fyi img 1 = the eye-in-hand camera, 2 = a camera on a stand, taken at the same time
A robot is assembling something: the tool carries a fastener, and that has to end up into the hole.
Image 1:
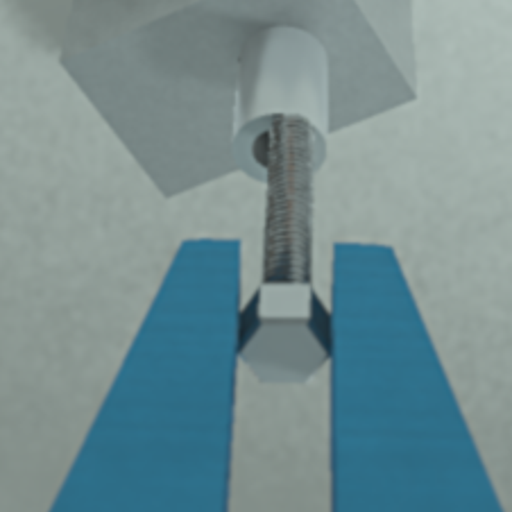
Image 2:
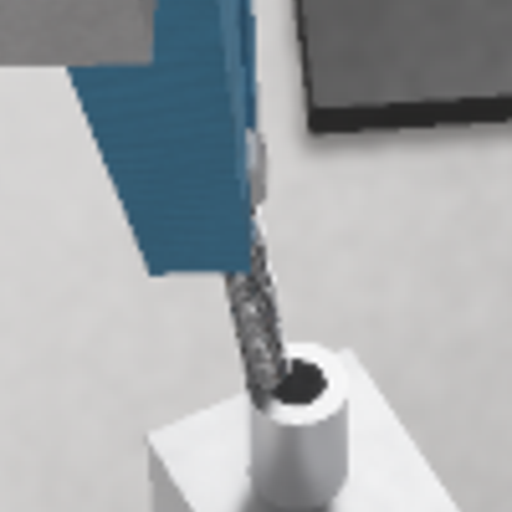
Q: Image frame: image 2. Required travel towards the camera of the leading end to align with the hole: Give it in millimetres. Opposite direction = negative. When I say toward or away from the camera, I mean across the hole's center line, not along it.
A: 1.2

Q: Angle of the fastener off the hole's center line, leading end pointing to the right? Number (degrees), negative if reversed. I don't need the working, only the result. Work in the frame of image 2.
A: 6

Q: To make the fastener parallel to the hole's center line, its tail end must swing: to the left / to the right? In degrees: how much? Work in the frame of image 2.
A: right, 6°

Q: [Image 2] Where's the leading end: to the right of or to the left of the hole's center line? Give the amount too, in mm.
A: left, 2.4 mm
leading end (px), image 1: [292, 131]
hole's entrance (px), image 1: [279, 149]
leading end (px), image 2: [267, 368]
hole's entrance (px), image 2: [297, 382]
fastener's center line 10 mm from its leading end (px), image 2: [251, 295]
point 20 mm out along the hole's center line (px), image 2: [294, 232]
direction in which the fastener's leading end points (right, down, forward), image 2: [0.09, 0.55, 0.83]
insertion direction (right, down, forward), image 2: [-0.01, 0.55, 0.83]
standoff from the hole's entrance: 0.3 mm
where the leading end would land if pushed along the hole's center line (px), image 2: [267, 371]
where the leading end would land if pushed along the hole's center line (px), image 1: [292, 128]
